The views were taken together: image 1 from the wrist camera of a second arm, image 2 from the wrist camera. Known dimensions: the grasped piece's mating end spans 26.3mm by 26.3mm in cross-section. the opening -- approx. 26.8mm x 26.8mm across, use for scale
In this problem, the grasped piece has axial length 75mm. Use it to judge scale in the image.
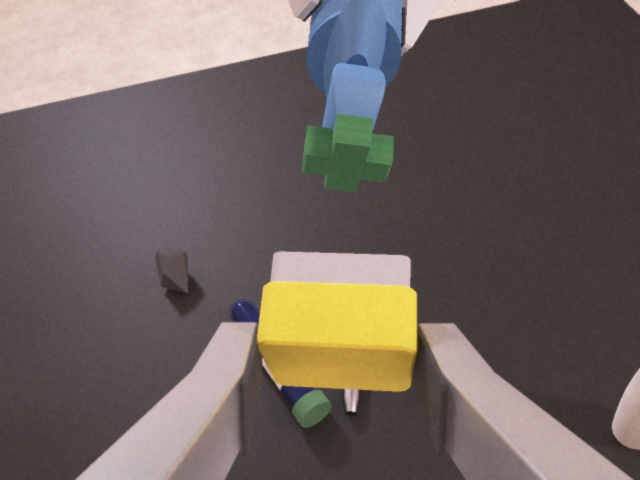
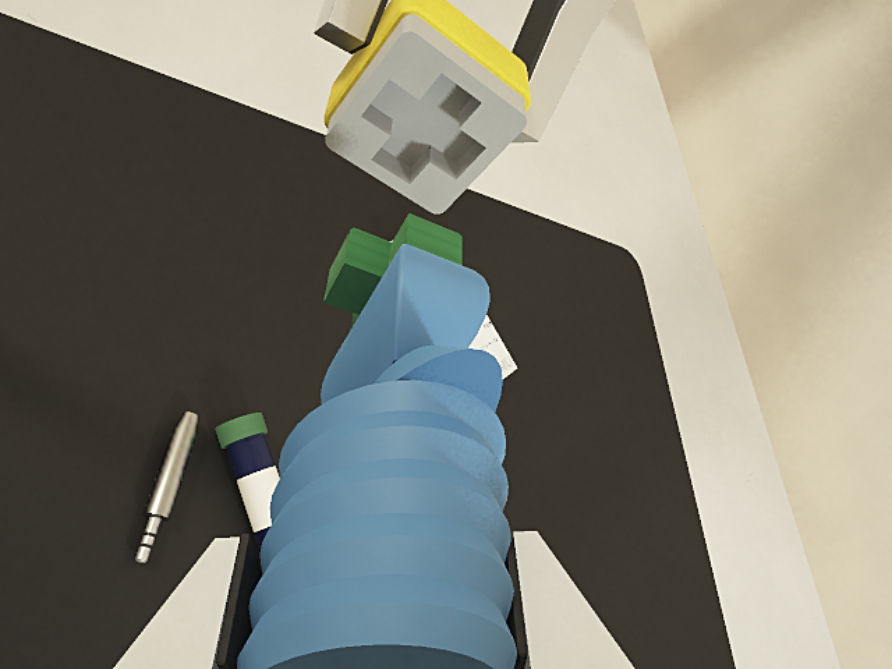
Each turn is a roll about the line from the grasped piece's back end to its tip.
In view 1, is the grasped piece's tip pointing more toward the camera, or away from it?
Toward
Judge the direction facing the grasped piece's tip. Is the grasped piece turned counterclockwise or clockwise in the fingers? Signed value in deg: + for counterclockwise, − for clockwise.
26
